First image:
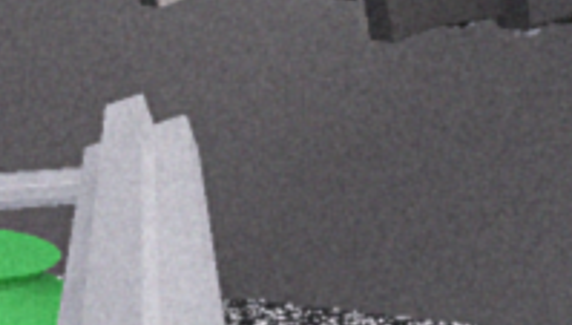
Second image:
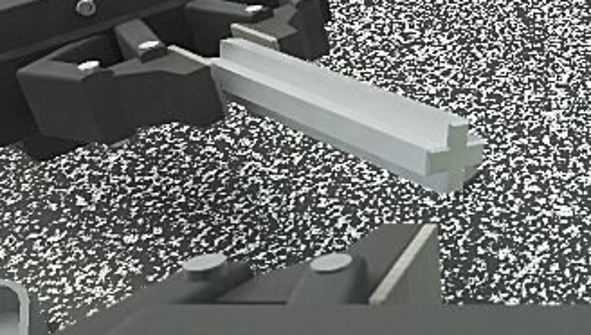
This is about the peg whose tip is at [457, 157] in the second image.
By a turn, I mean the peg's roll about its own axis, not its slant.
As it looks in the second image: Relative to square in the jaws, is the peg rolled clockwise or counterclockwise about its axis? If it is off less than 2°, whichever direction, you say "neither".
clockwise
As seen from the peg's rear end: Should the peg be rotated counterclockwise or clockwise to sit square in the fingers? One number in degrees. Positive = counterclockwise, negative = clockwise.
-19
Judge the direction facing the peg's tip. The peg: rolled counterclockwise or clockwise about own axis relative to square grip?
clockwise
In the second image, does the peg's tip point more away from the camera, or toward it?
toward
